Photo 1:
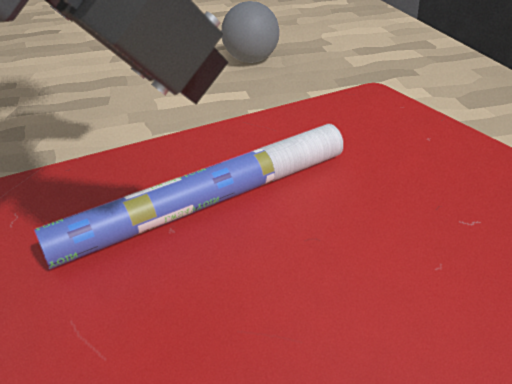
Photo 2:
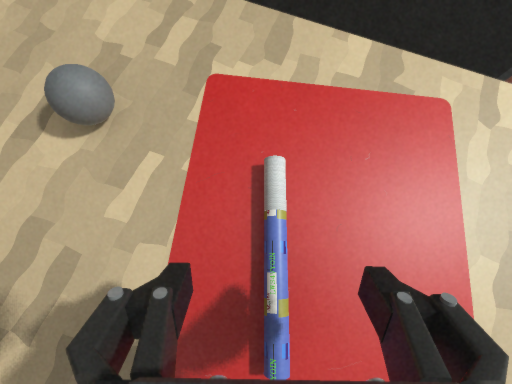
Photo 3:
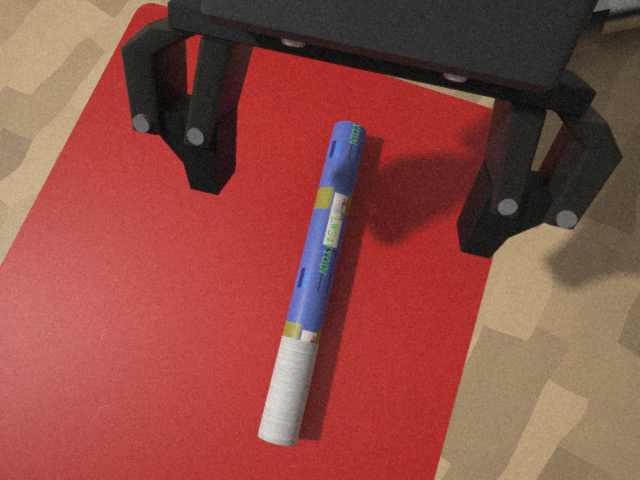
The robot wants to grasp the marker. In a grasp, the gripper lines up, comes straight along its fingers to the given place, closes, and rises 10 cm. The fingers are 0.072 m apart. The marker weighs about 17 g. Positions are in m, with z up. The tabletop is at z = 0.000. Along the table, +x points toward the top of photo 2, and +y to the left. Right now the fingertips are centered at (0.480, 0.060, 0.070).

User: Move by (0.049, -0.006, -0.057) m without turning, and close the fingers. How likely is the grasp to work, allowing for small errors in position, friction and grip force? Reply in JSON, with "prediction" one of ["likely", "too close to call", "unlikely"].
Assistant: {"prediction": "too close to call"}

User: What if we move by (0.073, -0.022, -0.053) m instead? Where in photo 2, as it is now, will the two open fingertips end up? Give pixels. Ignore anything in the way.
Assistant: (247, 164) and (347, 166)

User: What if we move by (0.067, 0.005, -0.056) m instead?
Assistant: (210, 174) and (309, 176)
